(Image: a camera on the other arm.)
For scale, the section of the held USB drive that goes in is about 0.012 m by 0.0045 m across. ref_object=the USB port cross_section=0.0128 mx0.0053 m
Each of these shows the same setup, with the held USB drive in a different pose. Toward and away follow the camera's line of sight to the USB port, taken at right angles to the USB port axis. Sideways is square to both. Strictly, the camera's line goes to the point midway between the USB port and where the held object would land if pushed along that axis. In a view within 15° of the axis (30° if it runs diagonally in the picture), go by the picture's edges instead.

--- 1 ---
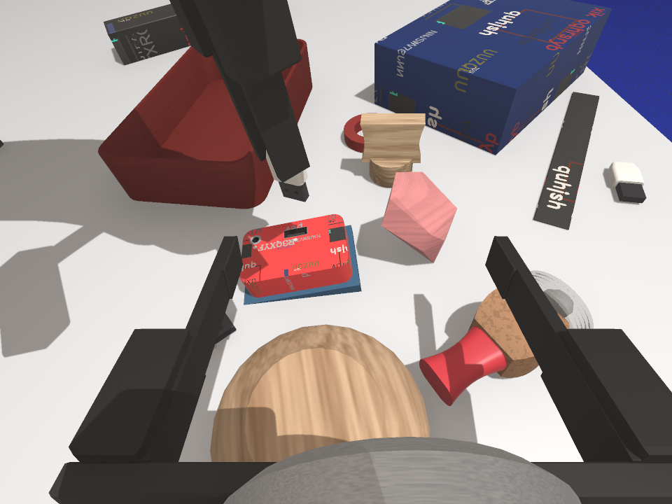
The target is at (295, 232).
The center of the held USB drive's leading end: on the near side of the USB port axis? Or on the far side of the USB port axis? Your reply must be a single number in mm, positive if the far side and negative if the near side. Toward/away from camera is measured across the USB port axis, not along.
-4.9
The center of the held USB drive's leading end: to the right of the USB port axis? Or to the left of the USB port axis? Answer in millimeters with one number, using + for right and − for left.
7.1
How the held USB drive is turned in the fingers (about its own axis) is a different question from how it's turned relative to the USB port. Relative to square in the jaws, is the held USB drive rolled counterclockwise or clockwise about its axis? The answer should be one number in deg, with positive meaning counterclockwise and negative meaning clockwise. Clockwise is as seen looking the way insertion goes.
31
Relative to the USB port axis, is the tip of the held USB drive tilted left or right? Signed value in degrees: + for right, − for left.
-2
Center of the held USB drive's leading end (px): (296, 196)

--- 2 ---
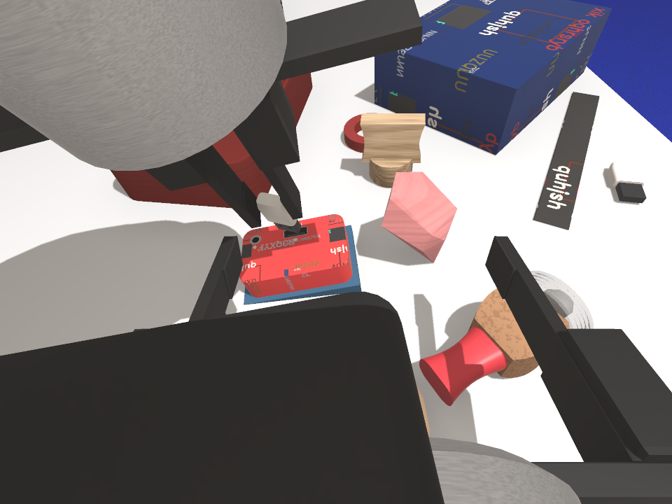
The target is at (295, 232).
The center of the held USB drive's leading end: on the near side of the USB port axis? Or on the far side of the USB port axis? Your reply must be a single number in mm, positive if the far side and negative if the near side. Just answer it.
-3.1
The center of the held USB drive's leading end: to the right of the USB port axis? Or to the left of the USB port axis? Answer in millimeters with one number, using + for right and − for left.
-1.7
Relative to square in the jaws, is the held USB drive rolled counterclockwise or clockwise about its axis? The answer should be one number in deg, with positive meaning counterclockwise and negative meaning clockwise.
-25
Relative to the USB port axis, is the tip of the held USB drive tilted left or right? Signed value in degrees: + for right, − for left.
6
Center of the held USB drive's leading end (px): (289, 227)

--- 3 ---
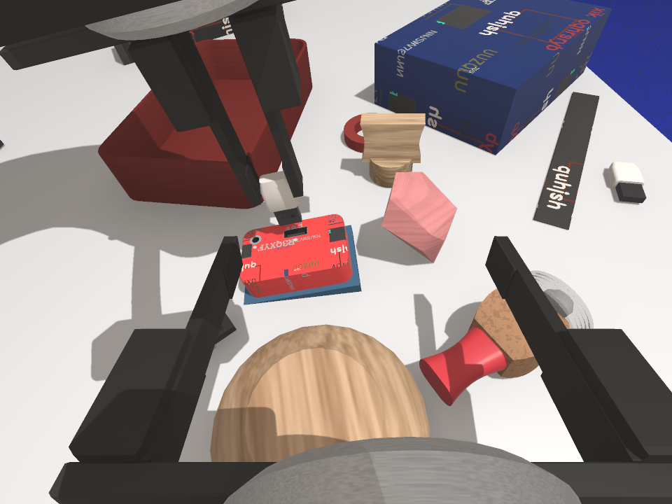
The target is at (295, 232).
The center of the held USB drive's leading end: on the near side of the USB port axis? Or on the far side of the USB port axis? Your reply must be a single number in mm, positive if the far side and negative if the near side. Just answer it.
0.0
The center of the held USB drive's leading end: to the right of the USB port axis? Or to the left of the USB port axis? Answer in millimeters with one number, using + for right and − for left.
0.0
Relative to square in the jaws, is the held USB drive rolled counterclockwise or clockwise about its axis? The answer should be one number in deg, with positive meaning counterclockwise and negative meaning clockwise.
0
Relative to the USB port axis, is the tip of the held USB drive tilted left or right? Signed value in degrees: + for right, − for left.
0
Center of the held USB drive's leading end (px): (290, 221)

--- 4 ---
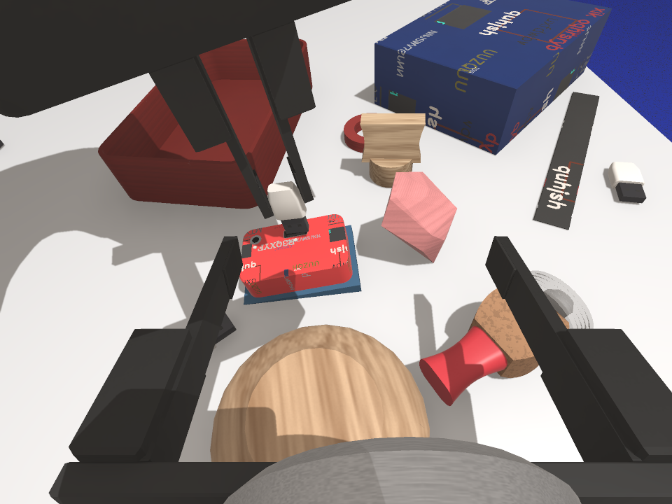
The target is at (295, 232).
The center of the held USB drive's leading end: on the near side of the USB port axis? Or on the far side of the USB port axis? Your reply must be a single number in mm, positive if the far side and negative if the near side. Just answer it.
-3.6
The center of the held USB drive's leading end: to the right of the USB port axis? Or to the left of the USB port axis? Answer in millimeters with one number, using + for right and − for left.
1.7
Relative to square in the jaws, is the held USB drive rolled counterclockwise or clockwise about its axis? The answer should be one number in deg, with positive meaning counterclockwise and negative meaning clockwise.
-22
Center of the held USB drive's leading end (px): (297, 229)

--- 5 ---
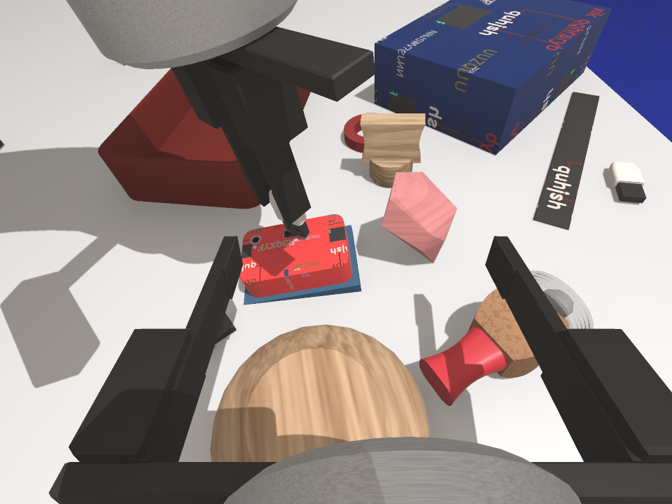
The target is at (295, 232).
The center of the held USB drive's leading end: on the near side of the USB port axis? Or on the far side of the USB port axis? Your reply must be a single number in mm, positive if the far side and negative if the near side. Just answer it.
-3.2
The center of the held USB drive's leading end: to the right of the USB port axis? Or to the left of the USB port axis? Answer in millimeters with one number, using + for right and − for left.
1.5
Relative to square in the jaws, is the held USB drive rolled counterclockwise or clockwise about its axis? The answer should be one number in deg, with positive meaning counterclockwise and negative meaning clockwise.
16
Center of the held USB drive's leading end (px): (298, 232)

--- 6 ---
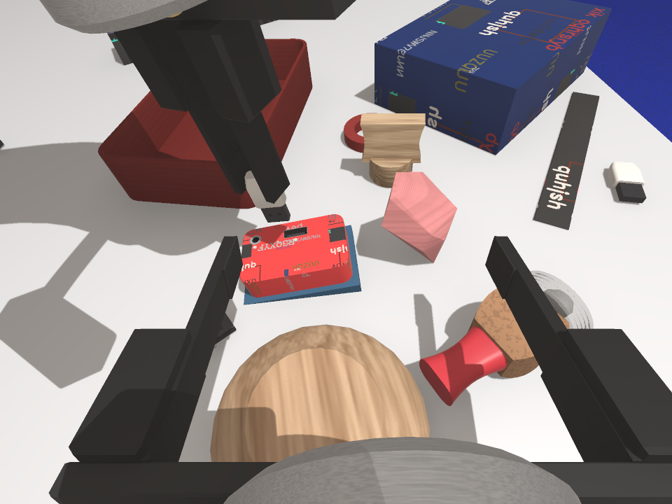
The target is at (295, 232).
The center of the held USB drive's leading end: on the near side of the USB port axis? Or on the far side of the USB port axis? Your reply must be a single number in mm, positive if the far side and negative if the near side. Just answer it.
2.3
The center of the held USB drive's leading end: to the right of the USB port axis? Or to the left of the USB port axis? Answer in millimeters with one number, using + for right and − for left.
-5.1
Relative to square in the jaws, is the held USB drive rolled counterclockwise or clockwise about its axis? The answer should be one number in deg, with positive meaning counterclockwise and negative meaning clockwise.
25
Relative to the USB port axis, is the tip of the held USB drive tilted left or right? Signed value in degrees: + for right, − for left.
1
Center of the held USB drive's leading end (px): (279, 218)

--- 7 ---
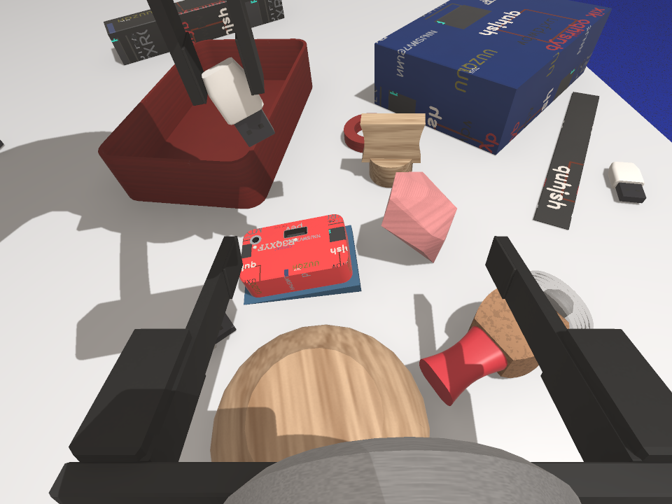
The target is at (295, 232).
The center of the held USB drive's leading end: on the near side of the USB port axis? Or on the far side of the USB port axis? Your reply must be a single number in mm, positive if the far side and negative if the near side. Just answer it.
-3.0
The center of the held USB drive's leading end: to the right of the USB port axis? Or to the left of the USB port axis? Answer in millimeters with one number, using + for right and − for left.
2.1
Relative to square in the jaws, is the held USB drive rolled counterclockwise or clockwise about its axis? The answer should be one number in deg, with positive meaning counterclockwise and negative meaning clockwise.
9
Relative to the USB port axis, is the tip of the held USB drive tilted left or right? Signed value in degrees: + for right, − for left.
9
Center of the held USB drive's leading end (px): (261, 138)

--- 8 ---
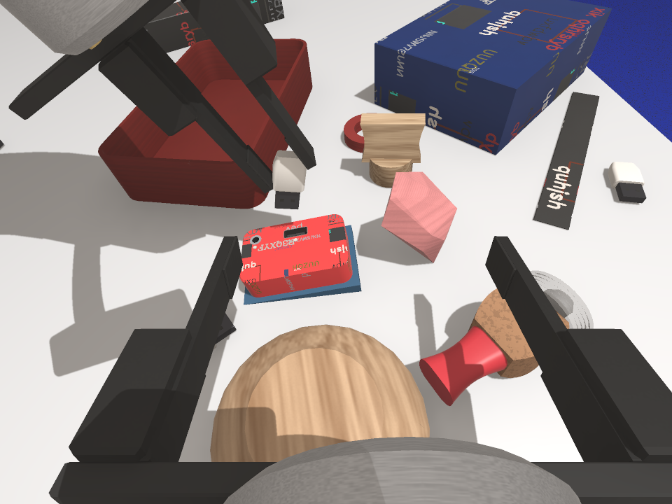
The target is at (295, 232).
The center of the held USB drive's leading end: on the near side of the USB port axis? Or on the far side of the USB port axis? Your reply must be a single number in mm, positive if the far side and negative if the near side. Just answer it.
3.5
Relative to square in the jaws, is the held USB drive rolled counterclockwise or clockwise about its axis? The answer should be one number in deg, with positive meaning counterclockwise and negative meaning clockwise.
-1
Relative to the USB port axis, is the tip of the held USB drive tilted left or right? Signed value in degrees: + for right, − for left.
-21
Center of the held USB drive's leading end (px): (286, 206)
